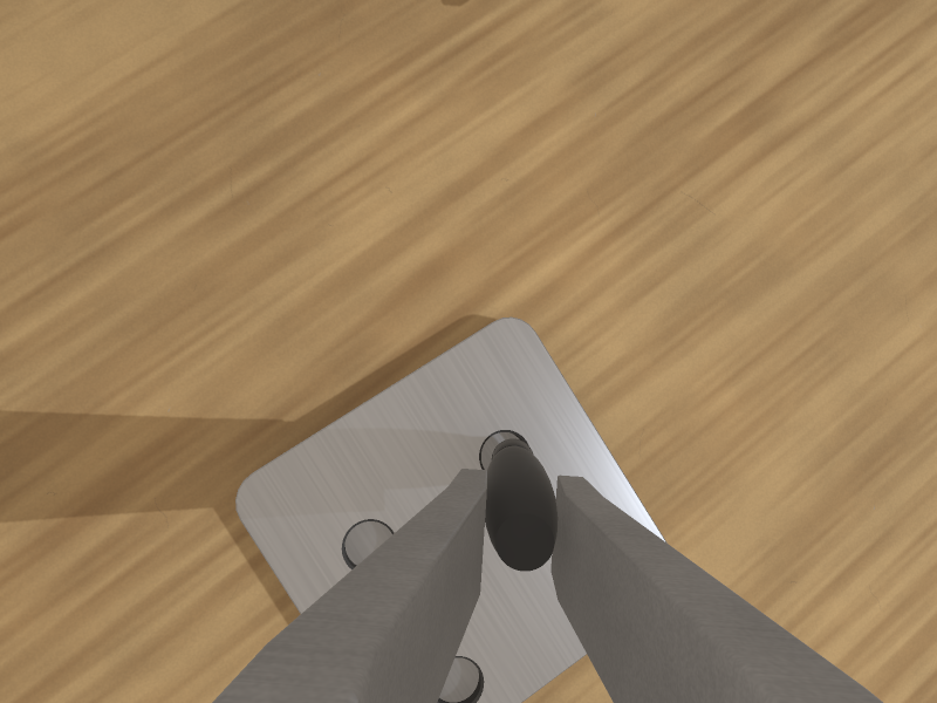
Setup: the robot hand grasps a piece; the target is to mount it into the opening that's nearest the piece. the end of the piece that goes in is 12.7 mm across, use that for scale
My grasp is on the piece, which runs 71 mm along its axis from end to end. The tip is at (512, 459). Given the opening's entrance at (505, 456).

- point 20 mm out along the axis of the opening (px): (520, 463)
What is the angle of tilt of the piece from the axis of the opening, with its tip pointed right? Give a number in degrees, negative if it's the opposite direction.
10
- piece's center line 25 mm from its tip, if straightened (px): (533, 468)
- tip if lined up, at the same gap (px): (506, 456)
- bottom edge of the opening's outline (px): (505, 480)
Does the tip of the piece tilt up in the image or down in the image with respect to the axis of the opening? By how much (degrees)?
up, 7°
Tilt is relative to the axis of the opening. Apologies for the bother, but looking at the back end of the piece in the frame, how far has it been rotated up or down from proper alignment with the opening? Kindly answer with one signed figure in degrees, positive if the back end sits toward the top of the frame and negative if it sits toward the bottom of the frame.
-7°
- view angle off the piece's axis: 13°
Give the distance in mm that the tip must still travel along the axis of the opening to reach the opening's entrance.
Can't tell exactly from nearly end-on: about 0 to 16 mm. A look from the side would settle it.
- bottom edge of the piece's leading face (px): (512, 479)
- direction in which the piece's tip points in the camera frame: [0.04, -0.06, 1.00]
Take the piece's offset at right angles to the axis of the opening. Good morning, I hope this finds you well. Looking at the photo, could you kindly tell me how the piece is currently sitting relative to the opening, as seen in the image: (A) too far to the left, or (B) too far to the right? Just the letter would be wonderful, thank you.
B
